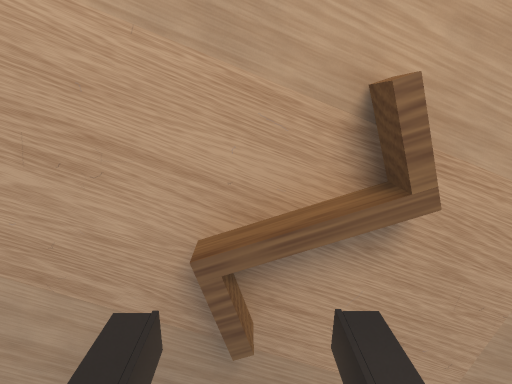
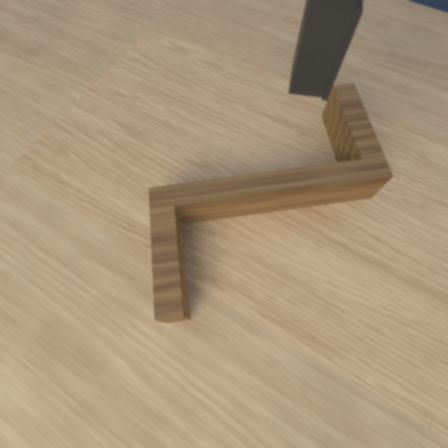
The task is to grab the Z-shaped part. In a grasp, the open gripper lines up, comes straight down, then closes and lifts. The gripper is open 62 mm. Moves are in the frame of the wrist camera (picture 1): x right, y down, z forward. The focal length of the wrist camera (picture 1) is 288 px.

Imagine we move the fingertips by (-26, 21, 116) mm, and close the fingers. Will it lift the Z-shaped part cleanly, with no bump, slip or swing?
Yes
